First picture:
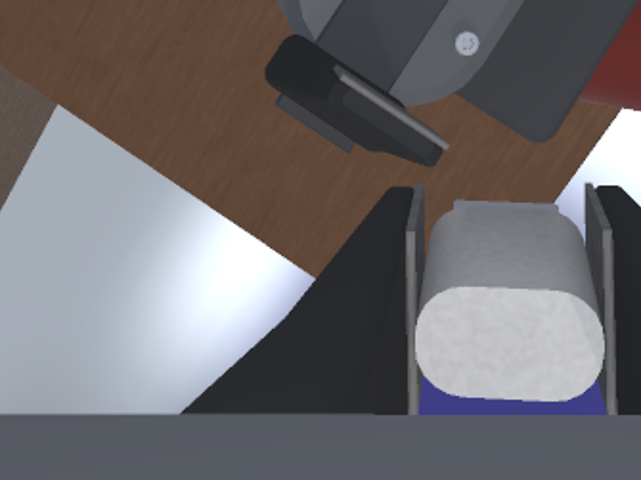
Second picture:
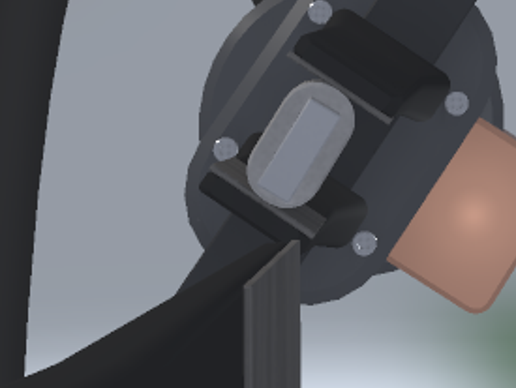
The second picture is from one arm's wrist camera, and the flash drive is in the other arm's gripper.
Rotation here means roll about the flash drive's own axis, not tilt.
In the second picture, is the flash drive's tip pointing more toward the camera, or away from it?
Toward
